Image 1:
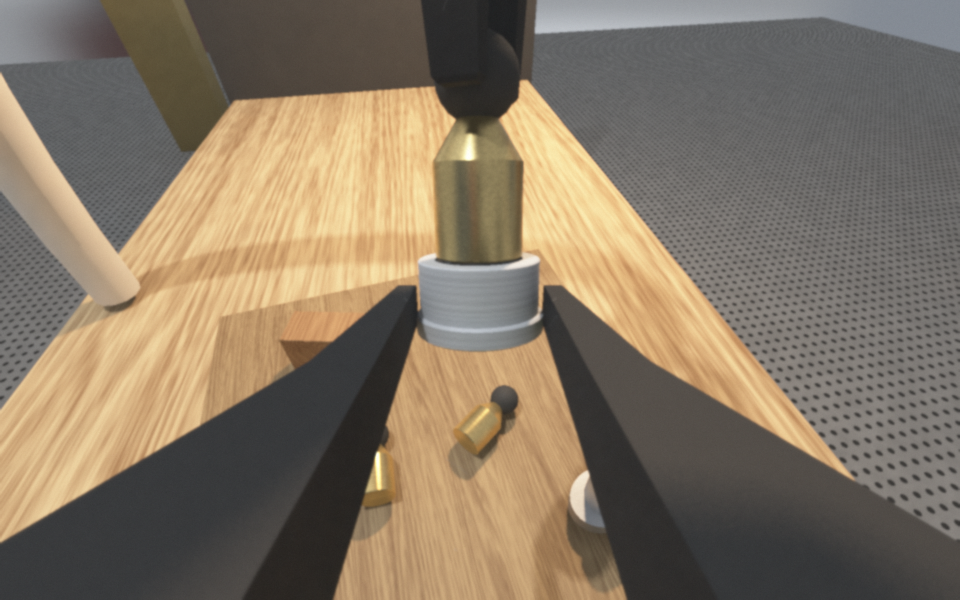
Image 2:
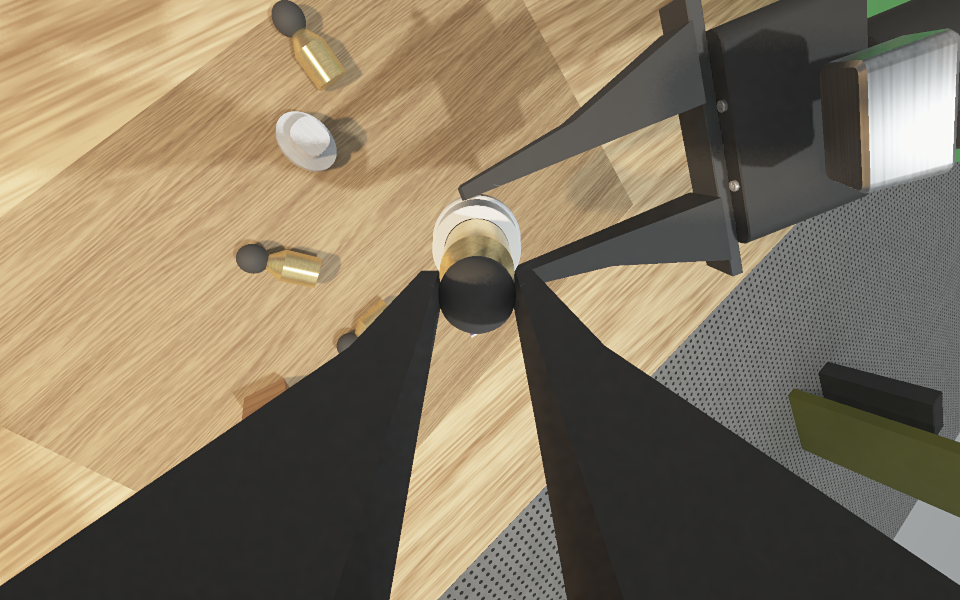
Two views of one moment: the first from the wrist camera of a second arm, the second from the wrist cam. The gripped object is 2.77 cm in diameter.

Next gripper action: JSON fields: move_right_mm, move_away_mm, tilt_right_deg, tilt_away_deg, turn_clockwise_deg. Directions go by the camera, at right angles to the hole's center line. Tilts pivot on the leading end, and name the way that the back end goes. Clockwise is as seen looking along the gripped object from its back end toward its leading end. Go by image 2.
{"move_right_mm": -0.1, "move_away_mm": 0.2, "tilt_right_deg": 0, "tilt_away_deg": 0, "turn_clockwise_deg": 0}
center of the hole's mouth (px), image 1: [478, 258]
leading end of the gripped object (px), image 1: [479, 255]
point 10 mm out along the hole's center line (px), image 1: [478, 226]
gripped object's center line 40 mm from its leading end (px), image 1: [477, 120]
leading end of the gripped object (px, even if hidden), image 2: [476, 250]
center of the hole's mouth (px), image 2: [476, 250]
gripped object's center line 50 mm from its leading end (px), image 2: [477, 293]
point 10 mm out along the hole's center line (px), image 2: [476, 257]
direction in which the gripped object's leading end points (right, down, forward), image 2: [-0.01, -0.39, 0.92]
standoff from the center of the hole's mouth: 0.8 mm
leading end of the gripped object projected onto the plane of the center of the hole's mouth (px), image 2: [476, 250]
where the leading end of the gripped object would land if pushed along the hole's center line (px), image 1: [479, 258]
